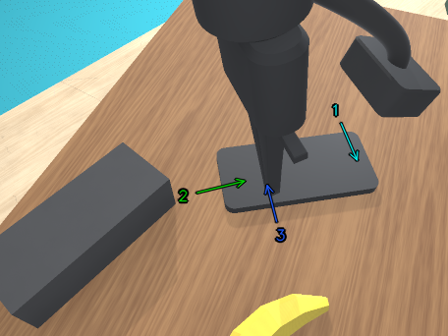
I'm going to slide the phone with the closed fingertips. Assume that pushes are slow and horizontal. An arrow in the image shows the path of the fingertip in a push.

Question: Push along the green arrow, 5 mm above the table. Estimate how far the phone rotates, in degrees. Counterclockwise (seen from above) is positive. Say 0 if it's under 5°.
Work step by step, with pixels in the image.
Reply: The push goes from (196, 192) to (244, 181).
In the image, it goes mostly right.
The center of mass is at (295, 170).
The push's line passes through the center of mass.
Pushing right, through the center of mass, slides it with almost no turn.
Answer: 0
